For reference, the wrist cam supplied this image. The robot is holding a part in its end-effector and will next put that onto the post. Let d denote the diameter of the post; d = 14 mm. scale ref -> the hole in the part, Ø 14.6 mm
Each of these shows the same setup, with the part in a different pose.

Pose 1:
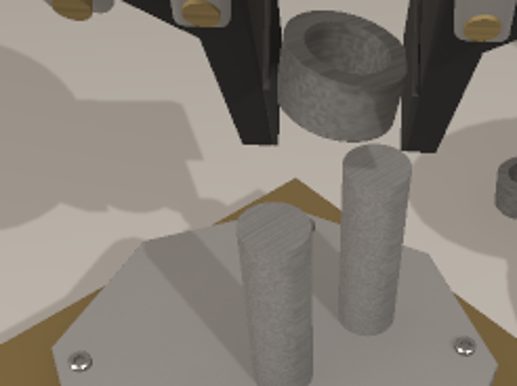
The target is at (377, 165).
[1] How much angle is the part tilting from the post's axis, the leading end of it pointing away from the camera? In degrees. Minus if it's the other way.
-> -1
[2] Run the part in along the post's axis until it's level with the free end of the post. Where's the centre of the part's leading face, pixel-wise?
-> (333, 188)

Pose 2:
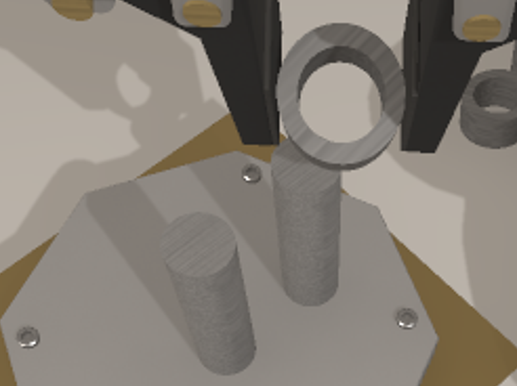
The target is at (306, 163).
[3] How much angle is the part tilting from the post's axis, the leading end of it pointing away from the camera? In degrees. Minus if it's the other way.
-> 33
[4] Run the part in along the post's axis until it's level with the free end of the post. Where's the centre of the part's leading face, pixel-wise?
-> (339, 163)

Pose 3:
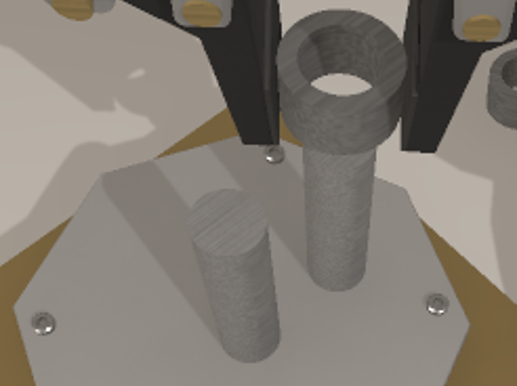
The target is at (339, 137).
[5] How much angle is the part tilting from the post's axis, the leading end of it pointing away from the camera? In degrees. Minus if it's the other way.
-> 0
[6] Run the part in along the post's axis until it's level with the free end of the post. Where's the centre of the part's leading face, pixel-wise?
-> (339, 137)

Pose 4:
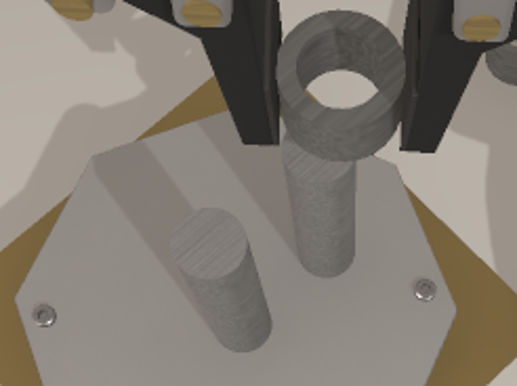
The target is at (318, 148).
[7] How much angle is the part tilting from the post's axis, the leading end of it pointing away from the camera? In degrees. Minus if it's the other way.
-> 0
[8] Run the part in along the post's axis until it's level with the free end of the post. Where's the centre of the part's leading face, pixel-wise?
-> (342, 135)

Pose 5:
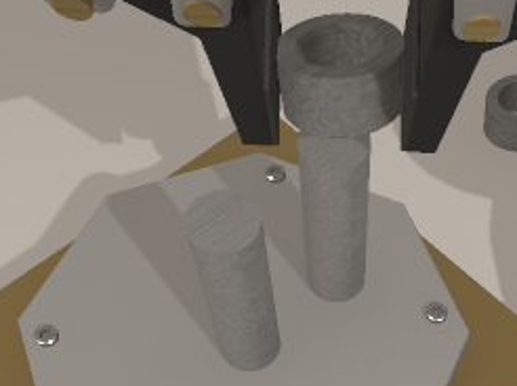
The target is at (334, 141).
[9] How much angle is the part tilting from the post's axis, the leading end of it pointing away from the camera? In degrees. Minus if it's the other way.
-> -13
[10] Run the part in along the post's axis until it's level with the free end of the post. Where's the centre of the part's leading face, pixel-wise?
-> (343, 151)

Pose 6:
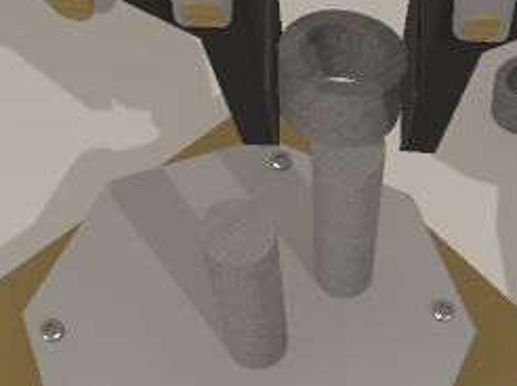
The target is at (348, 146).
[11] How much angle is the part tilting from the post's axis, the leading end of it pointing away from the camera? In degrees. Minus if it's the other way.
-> -8
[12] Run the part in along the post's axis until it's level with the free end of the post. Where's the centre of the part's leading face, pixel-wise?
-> (338, 142)

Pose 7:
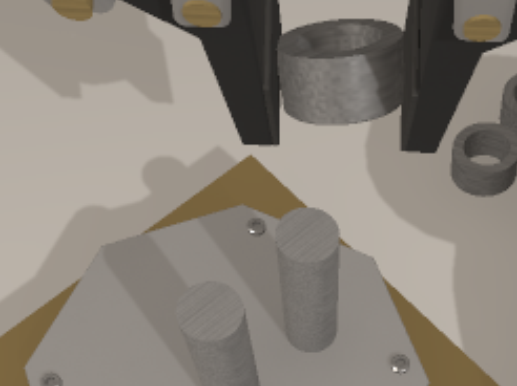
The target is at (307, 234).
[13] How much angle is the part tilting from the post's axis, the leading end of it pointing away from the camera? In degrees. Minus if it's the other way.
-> -28
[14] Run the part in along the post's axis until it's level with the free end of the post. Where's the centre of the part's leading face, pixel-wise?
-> (340, 221)

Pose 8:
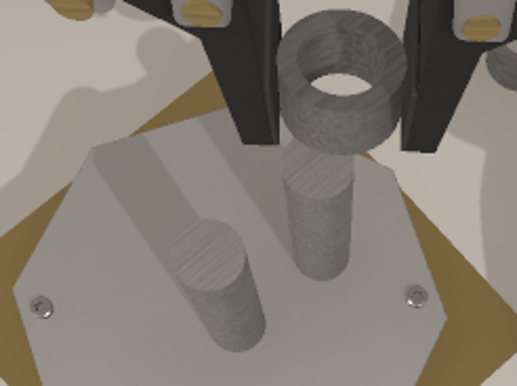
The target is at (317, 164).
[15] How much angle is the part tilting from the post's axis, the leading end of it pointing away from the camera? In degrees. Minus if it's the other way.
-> -11
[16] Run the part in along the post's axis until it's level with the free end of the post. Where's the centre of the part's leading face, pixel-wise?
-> (340, 143)
